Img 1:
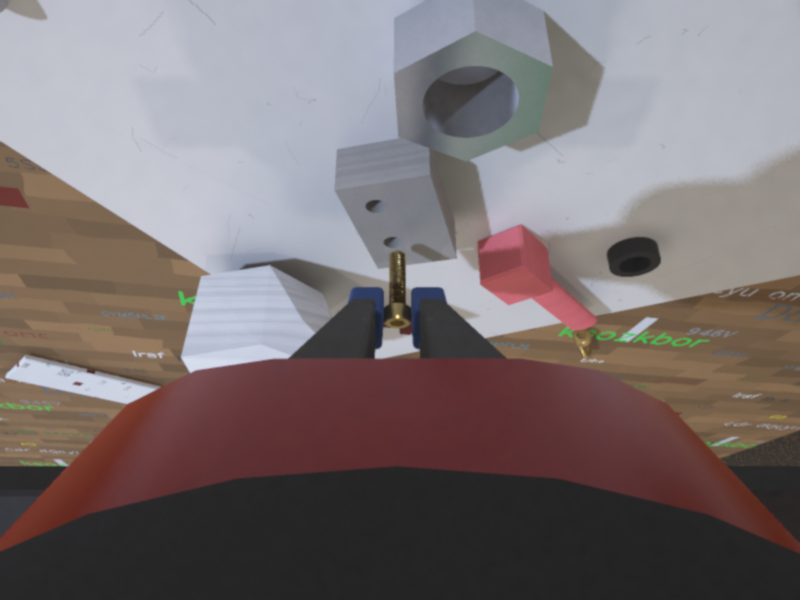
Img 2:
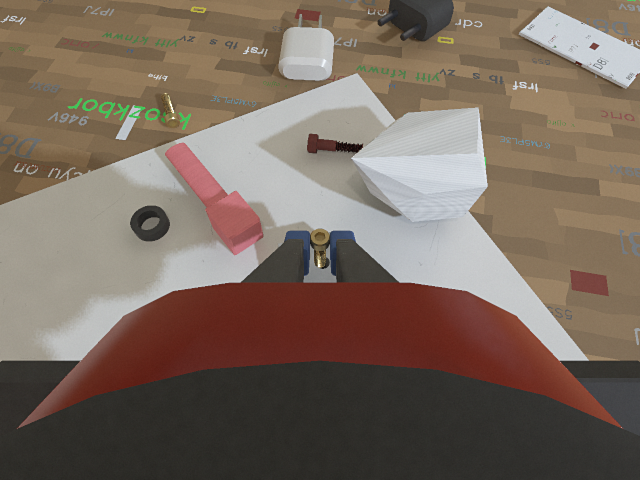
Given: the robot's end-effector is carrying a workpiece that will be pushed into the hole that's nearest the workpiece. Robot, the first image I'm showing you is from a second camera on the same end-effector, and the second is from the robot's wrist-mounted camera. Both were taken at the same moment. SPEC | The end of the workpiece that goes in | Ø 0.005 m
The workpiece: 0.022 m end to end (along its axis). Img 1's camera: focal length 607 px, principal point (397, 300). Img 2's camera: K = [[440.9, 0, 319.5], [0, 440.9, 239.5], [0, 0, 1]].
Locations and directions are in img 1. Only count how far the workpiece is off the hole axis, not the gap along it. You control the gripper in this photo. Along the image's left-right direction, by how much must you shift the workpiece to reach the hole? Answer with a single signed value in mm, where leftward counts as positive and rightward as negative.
+1.2 mm
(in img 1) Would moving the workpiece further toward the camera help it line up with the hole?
No
